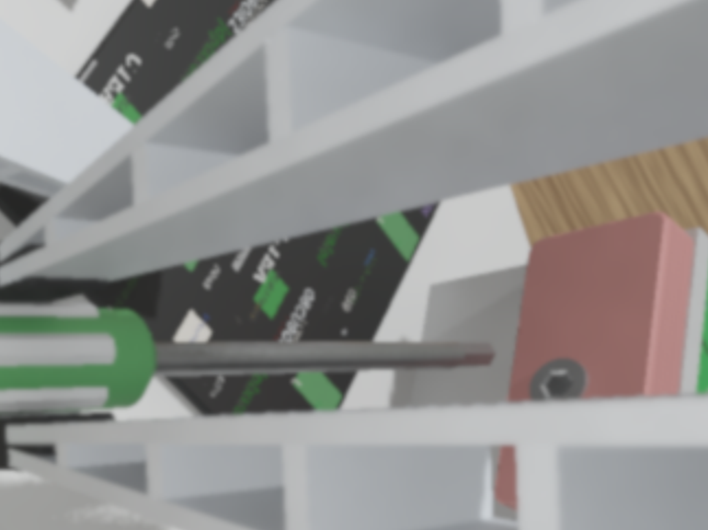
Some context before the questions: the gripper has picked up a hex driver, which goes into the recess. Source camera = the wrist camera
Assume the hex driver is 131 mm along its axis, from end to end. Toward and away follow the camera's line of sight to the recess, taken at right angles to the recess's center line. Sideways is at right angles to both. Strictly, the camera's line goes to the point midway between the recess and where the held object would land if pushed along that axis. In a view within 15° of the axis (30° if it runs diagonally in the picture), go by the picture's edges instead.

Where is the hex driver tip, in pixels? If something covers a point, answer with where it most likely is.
(484, 354)

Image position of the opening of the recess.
(556, 383)

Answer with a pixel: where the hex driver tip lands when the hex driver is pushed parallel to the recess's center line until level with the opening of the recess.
(549, 393)

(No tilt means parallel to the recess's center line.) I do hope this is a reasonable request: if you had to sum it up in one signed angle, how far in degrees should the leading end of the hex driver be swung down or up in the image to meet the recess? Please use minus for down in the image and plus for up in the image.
-17.6°

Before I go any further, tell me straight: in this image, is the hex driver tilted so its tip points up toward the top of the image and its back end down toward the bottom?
Yes

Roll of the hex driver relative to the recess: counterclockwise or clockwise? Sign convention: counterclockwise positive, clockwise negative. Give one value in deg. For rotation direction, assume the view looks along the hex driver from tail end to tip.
-2.3

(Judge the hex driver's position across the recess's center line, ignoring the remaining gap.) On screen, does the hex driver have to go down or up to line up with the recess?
Up
